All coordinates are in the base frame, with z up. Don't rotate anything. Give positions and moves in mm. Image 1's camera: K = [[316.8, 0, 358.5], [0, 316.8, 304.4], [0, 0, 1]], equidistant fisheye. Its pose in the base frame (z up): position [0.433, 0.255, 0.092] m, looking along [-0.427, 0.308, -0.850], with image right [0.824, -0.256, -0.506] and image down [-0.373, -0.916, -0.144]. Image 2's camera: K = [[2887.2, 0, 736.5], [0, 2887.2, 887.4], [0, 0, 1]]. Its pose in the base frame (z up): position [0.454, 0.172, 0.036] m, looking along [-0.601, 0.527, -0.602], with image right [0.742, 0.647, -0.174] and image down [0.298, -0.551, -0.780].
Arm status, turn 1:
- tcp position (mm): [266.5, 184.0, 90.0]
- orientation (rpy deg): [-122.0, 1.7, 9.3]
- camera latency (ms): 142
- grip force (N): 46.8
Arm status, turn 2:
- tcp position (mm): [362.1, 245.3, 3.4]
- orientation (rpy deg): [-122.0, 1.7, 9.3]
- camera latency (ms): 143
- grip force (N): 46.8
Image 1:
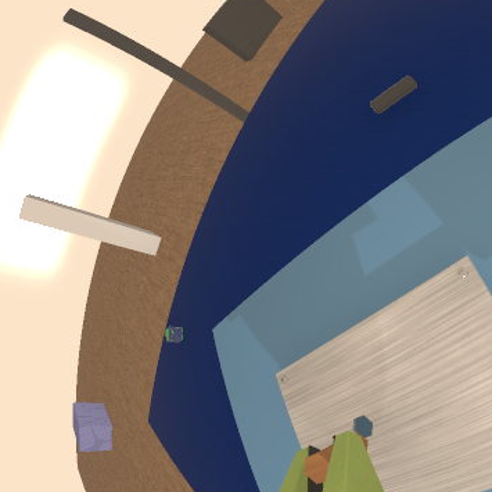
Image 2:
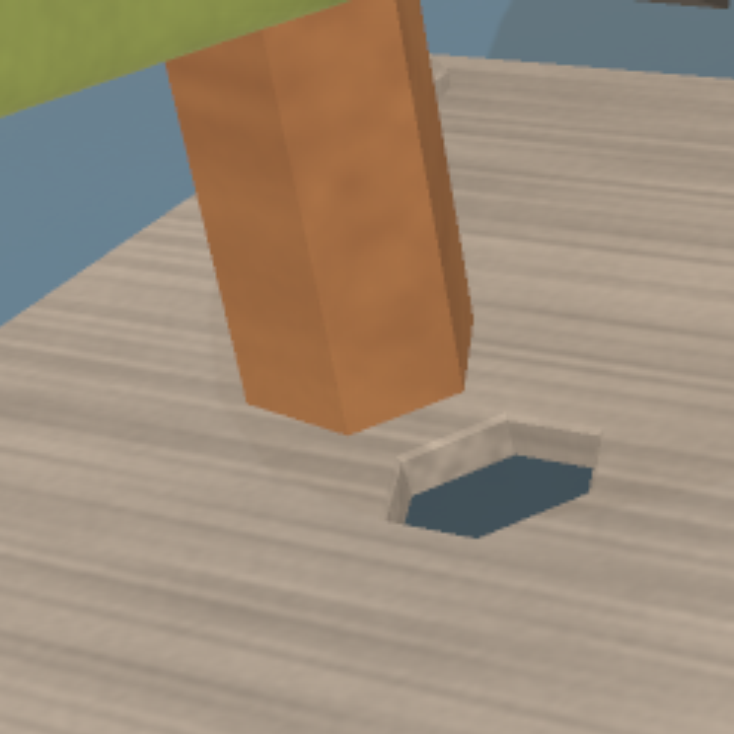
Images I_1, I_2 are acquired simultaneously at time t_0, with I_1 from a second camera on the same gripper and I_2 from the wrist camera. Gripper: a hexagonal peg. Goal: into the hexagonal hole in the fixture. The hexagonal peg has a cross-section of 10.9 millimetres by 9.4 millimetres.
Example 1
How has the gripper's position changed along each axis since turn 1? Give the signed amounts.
[95.6, 61.3, -86.6]
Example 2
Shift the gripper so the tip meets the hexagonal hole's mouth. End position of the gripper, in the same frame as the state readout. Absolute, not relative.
[361.2, 251.4, -5.9]
